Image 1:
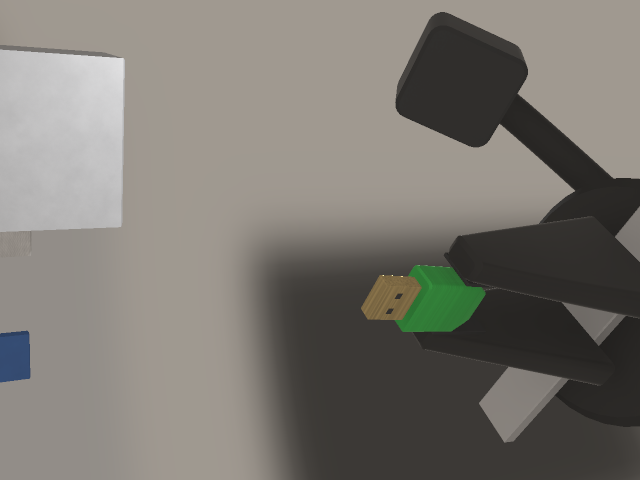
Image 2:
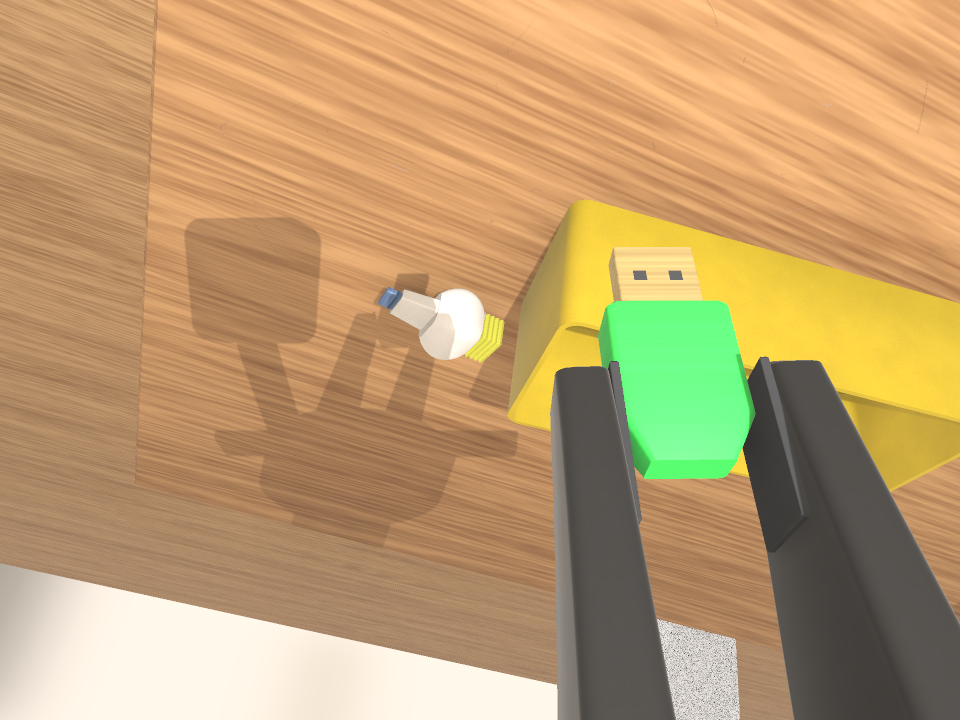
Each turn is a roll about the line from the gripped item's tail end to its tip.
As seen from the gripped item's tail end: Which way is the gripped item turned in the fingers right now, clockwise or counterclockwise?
Clockwise
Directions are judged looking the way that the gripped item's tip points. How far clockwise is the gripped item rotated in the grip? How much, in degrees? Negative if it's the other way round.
2
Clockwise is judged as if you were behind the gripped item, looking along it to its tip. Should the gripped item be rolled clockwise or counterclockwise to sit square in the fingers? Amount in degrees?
Counterclockwise, 2 degrees
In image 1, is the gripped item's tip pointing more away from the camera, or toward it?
Toward
